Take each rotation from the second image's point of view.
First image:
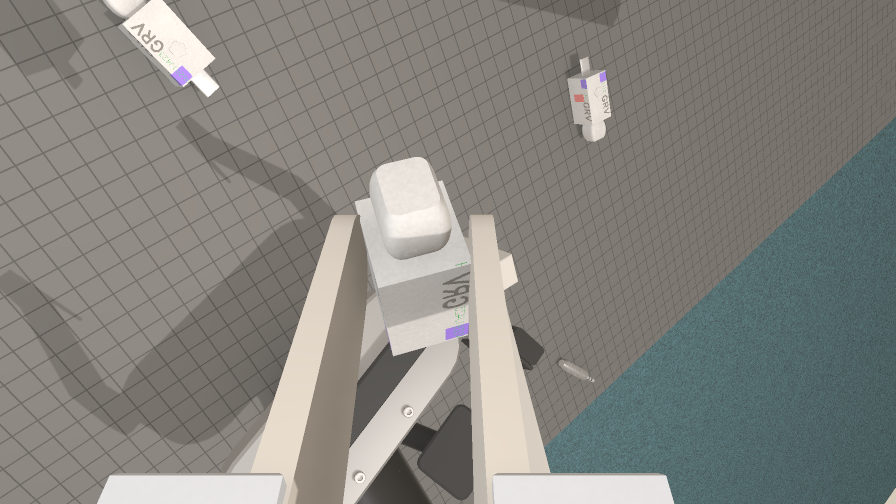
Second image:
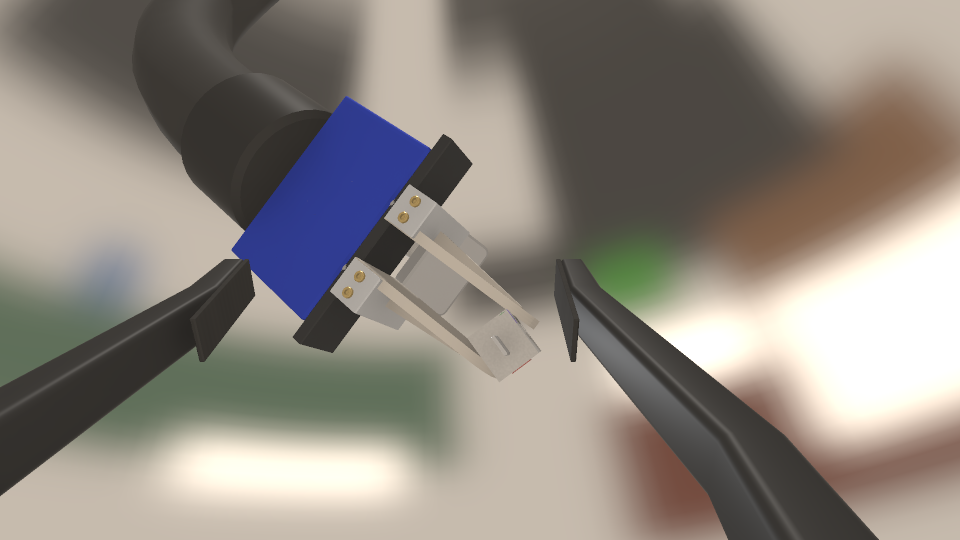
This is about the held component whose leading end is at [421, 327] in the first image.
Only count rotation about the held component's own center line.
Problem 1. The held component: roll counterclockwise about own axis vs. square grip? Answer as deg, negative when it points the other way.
-17
